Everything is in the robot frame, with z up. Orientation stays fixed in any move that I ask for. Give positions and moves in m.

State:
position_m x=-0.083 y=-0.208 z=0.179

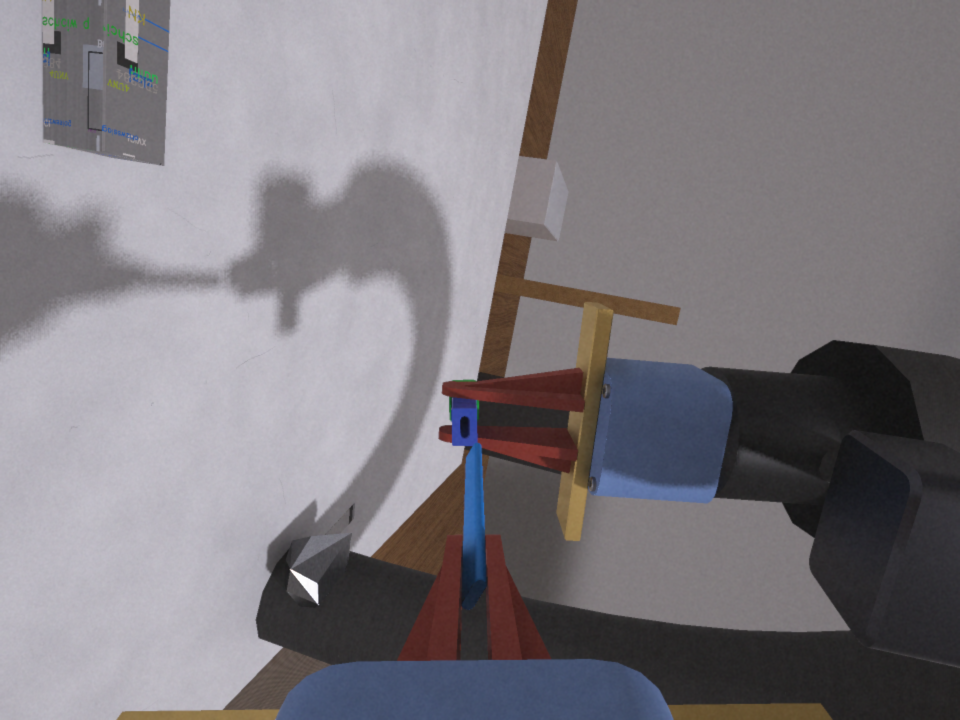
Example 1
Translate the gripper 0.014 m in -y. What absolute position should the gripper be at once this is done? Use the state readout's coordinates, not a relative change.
x=-0.083 y=-0.222 z=0.179
